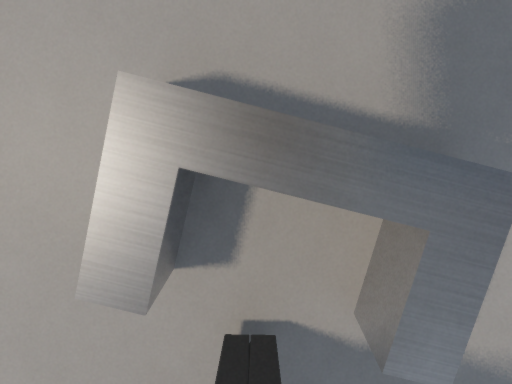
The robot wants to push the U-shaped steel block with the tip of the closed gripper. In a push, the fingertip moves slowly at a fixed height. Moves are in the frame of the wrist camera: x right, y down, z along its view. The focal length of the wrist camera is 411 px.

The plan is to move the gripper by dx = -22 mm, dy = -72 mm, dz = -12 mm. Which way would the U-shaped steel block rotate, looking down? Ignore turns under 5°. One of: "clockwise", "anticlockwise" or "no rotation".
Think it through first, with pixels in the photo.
The push goes from (250, 348) to (159, 72).
In the photo, it goes mostly up.
The center of mass is at (295, 200). Projected to the push's height, it's at (293, 194).
The push's line passes left of the center of mass.
Pushing up, left of the center of mass, turns it clockwise.
Answer: clockwise

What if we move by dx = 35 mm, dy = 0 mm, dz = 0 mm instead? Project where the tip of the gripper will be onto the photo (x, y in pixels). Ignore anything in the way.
(379, 348)

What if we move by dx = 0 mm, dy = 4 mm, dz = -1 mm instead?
(250, 364)
